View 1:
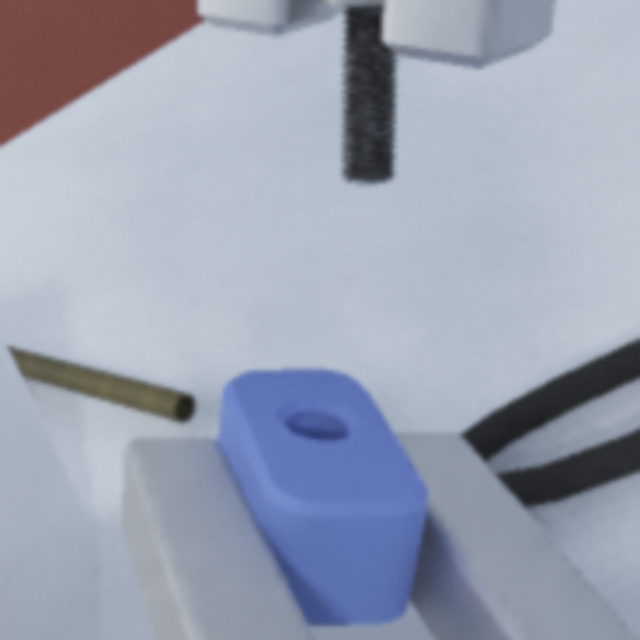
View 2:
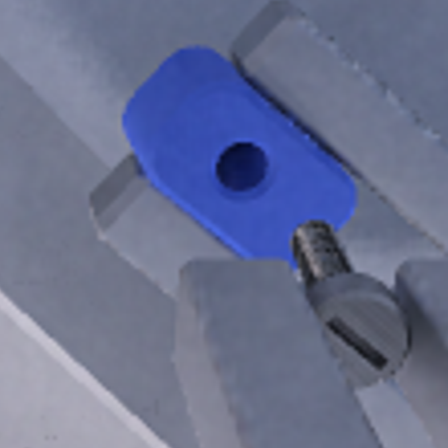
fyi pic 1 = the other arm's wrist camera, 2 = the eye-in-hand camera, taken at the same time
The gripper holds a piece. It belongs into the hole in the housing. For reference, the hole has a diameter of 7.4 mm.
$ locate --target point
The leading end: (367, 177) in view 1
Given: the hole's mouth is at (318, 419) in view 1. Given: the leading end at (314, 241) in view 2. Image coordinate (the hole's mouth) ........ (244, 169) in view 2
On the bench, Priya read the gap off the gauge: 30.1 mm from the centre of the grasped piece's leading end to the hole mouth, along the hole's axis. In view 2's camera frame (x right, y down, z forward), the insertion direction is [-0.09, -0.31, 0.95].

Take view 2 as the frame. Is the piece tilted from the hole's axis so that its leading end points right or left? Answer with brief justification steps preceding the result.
Leading end at (314, 241)
20 mm back along its center line: (348, 320)
If it were straight, that would be at (372, 323)
The difference has a component of 24.2 px left
At about 9.14 px/mm, that's 24.2 / 9.14 = 2.6 mm
Its rear end leans asin(2.6 / 20) = 7° that way, so its leading end points right
Final answer: right
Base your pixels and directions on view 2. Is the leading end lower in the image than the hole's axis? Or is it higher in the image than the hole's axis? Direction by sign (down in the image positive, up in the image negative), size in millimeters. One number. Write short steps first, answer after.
Leading end at (314, 241), hole at (244, 169)
Gap along the axis ≈ 30.1 mm
Pushed straight in, it lands at (246, 146)
Its miss has a component of 23.4 px up in the image
Scale that way ≈ 6.75 px/mm
Offset = 23.4 / 6.75 = 3.5 mm
Final answer: -3.5
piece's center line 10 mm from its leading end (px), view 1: (369, 89)
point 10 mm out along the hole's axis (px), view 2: (264, 199)
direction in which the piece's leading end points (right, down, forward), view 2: [0.04, -0.30, 0.95]
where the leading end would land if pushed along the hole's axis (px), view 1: (335, 408)
